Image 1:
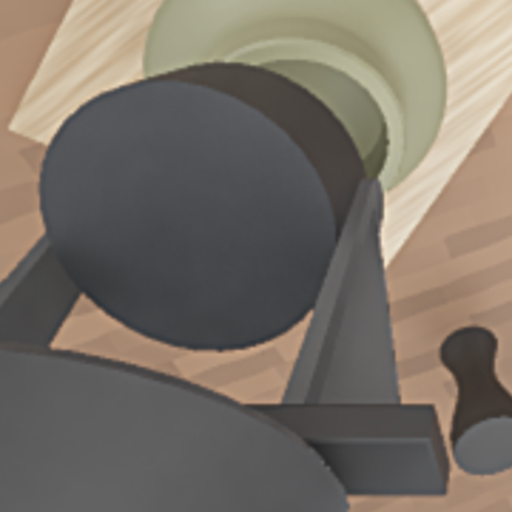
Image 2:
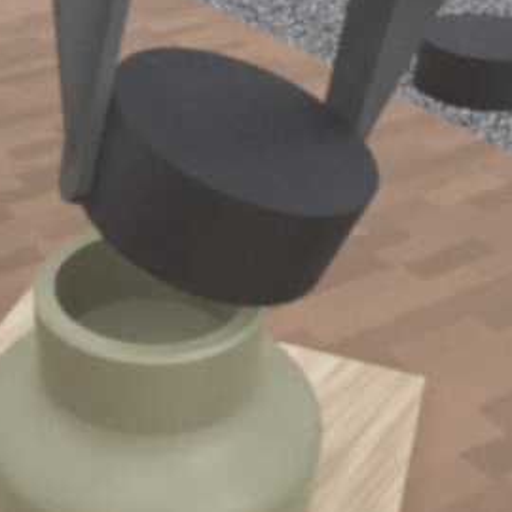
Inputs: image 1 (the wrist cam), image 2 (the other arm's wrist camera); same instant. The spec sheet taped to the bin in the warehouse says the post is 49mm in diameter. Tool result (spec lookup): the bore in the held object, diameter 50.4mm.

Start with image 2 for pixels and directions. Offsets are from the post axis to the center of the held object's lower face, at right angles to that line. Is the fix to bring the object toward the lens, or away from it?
Toward the lens, 8 mm.

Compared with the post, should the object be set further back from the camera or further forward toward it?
Further forward

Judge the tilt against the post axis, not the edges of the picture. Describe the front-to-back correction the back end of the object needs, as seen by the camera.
Leaning away from the camera

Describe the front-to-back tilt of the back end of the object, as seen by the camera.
Leaning toward the camera

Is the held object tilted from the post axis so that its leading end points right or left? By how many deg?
left, 19°

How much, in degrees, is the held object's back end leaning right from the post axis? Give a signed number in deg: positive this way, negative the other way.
19
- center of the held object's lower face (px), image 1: (244,187)
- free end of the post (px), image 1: (301,141)
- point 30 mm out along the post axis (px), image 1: (296,202)
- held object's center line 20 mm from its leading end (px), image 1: (196,221)
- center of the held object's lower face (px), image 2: (200,213)
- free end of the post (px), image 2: (149,283)
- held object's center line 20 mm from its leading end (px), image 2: (240,134)
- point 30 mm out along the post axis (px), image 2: (152,155)
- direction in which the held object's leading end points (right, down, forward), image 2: [-0.28, 0.73, 0.63]
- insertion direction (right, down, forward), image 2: [0.04, 0.82, 0.57]
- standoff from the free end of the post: 13 mm
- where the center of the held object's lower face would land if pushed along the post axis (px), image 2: (197,264)
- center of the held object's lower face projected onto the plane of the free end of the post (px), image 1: (250,162)

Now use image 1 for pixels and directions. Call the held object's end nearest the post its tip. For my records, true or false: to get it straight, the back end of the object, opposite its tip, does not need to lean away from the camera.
False

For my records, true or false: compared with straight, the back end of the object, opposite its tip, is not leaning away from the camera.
True
